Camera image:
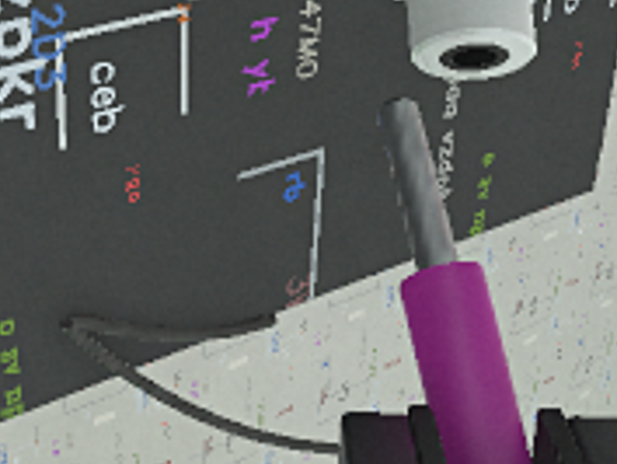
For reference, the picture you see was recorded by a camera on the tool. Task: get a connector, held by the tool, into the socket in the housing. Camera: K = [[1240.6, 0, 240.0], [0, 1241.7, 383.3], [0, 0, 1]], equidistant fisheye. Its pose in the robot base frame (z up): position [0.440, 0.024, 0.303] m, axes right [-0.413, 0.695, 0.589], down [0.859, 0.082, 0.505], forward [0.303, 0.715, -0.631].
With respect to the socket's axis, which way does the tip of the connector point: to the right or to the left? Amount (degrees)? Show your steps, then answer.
Tip at (395, 104)
30 mm back along its center line: (471, 403)
If it were straight, that would be at (414, 416)
The difference has a component of 58.4 px to the right
At about 11.09 px/mm, that's 58.4 / 11.09 = 5.3 mm
Its rear end leans asin(5.3 / 30) = 10° that way, so its tip points to the left
Final answer: left, 10 degrees
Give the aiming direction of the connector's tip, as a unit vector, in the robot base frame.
[-0.66, -0.03, -0.75]
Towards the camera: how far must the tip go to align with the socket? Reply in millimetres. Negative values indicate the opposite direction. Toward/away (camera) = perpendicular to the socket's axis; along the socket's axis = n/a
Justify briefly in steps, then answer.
Tip at (395, 104), socket at (474, 57)
Gap along the axis ≈ 1.4 mm
Pushed straight in, it lands at (394, 90)
Its miss has a component of 27.7 px further from the camera
Scale that way ≈ 3.99 px/mm
Offset = 27.7 / 3.99 = 6.9 mm
Final answer: 6.9
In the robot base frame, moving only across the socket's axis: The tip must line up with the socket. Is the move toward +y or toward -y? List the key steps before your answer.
Move to the right ≈ 7.7 mm, along [-0.51, 0.56, 0.66]
Move further from the camera ≈ -6.9 mm, along [0.34, 0.83, -0.44]
y: 7.7 × 0.56 + -6.9 × 0.83 = -1.4 mm
Final answer: -y
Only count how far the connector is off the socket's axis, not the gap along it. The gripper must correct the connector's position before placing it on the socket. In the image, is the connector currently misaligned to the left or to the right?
To the left
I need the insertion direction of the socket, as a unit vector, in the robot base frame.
[-0.79, 0.00, -0.61]
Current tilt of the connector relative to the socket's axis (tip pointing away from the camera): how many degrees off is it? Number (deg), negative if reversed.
5
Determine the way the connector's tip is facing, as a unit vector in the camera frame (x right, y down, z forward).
[-0.19, -0.95, 0.25]
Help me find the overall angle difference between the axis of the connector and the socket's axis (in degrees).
11 degrees
